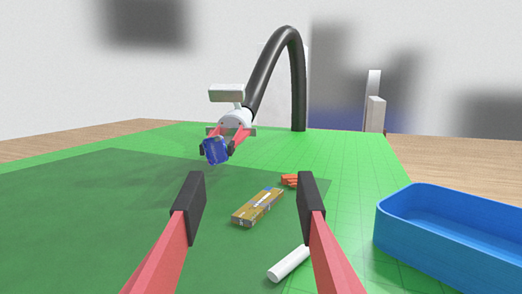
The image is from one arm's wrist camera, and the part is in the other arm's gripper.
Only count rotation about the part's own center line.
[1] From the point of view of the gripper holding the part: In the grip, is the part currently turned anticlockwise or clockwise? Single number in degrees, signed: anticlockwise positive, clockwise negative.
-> -17

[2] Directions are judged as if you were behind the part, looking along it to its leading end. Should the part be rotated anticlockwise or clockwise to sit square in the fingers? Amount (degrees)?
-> Anticlockwise, 17°

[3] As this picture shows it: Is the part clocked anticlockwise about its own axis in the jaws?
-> Yes

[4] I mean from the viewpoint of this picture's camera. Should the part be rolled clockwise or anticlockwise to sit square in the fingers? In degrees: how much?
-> Clockwise, 17°
